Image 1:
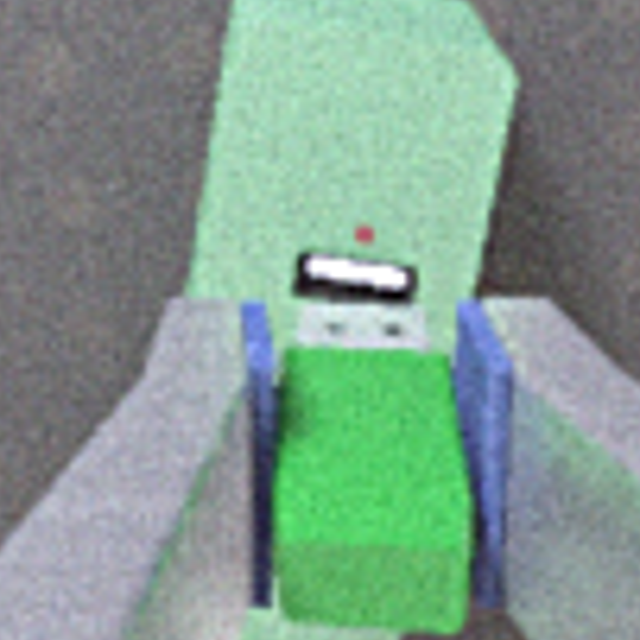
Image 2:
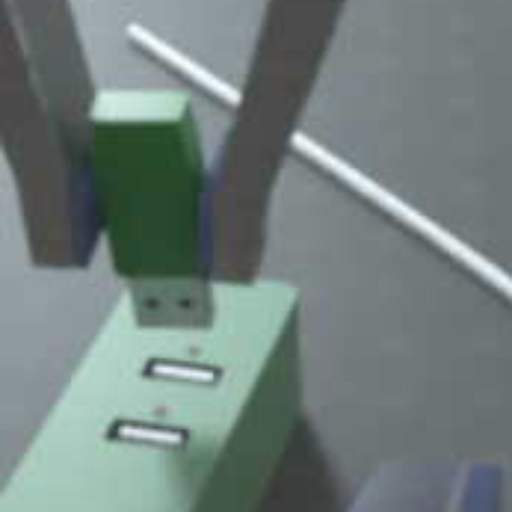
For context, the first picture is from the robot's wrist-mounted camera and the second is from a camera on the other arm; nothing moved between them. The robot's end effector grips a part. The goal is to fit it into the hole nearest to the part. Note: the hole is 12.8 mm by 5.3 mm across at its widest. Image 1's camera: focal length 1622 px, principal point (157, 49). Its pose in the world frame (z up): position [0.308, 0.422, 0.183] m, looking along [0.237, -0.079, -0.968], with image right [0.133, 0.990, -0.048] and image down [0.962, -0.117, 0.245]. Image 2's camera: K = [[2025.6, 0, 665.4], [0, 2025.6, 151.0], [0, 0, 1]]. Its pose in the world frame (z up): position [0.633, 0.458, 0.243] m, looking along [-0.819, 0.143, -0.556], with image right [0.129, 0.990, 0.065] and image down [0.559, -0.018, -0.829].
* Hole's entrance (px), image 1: (355, 282)
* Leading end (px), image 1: (361, 324)
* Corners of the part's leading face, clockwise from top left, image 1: (300, 301), (425, 306), (423, 348), (299, 343)
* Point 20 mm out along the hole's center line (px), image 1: (370, 366)
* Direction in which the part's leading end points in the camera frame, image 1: [0.10, -0.29, 0.95]
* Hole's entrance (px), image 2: (181, 372)
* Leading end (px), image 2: (176, 320)
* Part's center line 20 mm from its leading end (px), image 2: (159, 222)
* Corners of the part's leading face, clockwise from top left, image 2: (142, 311), (216, 311), (211, 330), (136, 329)
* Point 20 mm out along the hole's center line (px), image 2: (173, 274)
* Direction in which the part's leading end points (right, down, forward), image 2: [-0.01, 0.80, 0.60]
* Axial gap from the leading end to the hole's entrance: 10.7 mm
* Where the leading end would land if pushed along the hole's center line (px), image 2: (181, 372)
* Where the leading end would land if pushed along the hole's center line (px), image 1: (354, 282)

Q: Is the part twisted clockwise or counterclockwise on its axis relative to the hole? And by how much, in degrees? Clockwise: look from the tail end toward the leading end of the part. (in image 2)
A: Counterclockwise, 8 deg

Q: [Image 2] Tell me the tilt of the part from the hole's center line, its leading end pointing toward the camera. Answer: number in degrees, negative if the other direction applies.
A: -2

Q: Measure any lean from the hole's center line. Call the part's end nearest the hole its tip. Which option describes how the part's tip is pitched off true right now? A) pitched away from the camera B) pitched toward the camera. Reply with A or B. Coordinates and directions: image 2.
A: A

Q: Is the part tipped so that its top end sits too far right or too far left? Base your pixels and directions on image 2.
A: left

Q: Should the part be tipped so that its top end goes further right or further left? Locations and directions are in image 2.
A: right

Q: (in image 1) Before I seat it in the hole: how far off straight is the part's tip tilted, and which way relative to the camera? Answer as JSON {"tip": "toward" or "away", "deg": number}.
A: {"tip": "toward", "deg": 2}

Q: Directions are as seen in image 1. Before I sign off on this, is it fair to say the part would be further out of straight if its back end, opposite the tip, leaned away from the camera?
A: Yes
